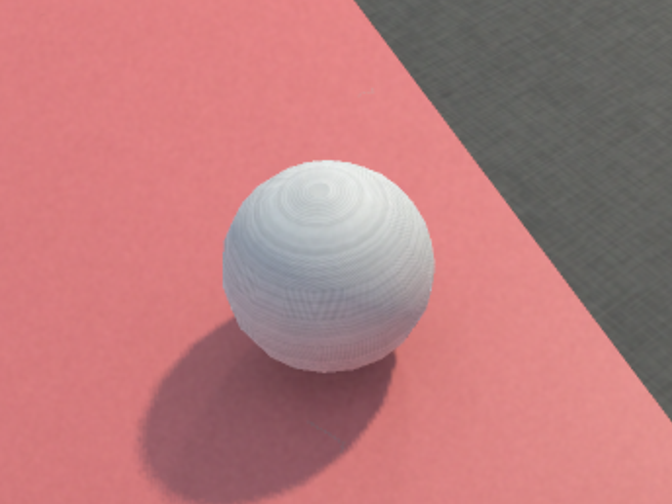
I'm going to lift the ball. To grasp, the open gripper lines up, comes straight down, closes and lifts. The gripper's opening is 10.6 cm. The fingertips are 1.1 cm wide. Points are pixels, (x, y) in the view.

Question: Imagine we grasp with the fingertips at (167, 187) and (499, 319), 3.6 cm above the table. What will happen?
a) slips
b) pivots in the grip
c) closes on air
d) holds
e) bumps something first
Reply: d
